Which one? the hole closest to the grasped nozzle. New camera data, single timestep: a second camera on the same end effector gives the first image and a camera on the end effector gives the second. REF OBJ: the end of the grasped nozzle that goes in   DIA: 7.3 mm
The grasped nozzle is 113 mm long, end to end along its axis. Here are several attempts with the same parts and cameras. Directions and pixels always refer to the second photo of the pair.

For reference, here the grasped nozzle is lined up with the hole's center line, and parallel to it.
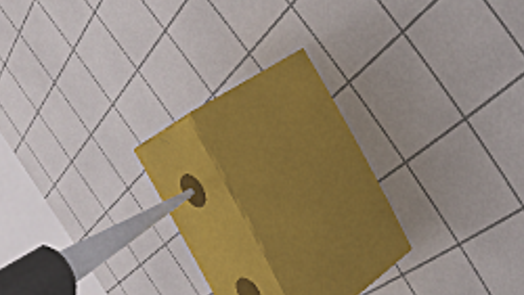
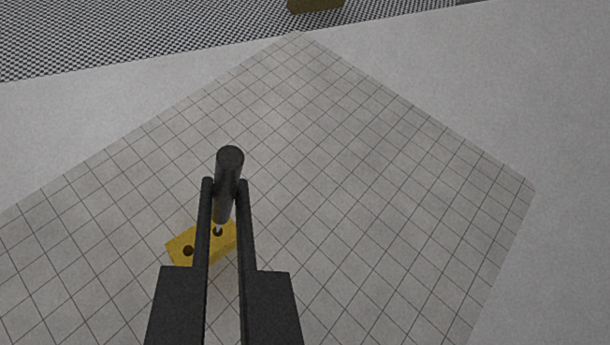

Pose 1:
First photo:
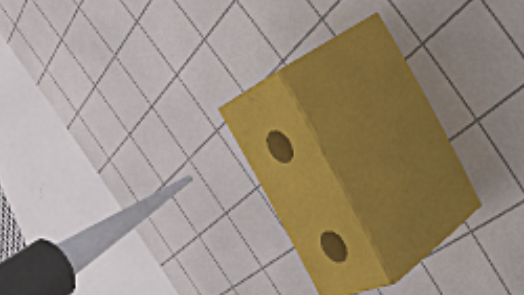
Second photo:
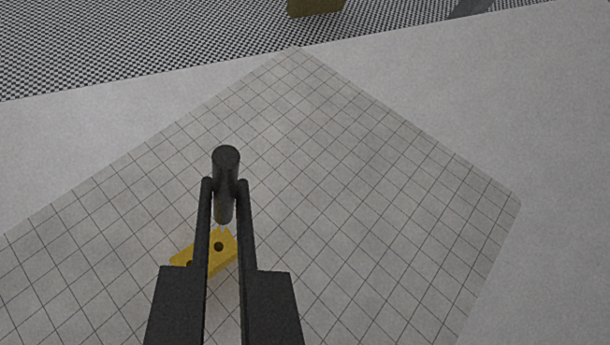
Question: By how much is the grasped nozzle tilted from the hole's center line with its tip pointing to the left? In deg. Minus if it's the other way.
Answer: -3

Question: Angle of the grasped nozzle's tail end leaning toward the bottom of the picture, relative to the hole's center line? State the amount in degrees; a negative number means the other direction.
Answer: 0

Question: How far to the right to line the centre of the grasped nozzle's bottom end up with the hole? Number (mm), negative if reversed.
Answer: -1.6

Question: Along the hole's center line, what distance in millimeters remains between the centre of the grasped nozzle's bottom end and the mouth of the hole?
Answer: 22.2 mm

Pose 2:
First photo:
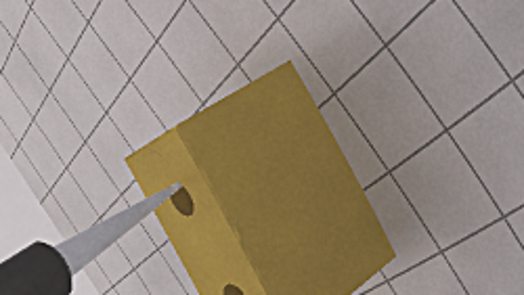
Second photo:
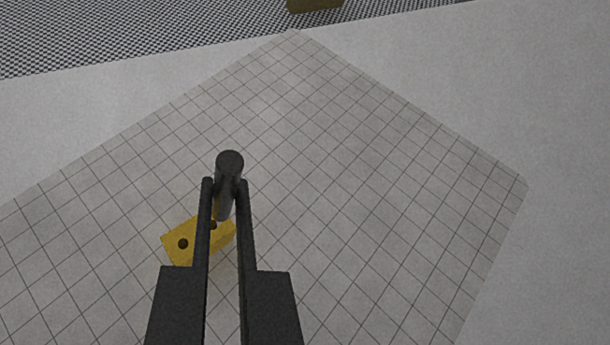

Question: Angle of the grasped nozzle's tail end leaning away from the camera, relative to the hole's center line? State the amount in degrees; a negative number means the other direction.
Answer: -3

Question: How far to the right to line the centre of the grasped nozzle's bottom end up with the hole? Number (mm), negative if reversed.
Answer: -4.3

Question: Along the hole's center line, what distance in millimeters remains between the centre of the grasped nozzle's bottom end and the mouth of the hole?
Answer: 0.6 mm
